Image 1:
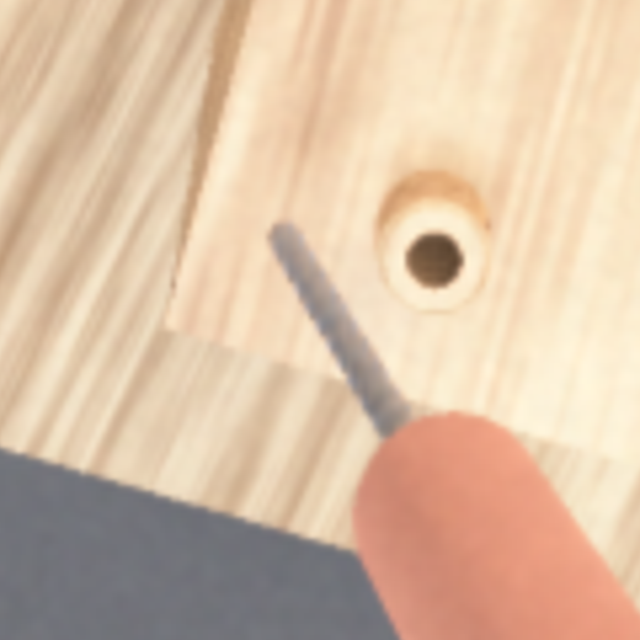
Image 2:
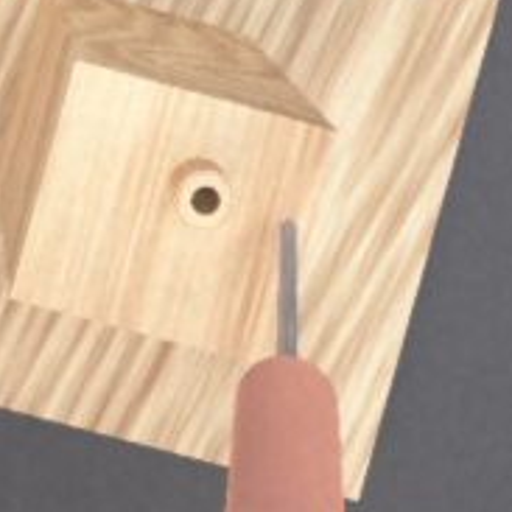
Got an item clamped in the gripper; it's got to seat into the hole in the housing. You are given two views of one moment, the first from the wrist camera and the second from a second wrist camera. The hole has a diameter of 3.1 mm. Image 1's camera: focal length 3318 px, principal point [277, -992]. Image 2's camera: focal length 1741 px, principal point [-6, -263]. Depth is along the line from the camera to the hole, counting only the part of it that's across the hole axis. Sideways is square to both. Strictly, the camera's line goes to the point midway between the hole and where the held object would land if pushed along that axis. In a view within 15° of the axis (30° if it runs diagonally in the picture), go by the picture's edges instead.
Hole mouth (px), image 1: [434, 260]
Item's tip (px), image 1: [275, 223]
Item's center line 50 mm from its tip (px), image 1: [499, 597]
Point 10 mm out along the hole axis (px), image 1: [437, 332]
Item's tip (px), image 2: [288, 219]
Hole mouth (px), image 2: [205, 200]
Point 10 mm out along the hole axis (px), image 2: [221, 231]
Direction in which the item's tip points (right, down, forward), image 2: [0.17, -0.08, 0.98]
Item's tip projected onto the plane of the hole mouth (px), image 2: [288, 218]
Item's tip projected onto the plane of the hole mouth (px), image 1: [275, 222]
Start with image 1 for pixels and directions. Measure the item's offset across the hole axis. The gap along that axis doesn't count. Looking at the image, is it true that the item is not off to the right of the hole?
Yes
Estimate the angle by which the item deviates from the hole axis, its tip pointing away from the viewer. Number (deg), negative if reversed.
3.6
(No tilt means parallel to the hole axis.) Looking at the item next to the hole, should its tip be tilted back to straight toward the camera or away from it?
Its tip should be tilted back toward the camera.
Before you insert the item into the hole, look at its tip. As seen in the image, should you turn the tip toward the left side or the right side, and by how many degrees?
The right side, 11.5 degrees
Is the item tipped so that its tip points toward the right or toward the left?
Its tip points toward the left.
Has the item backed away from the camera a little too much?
No
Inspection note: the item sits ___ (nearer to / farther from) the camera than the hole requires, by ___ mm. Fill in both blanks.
Nearer to, 2 mm
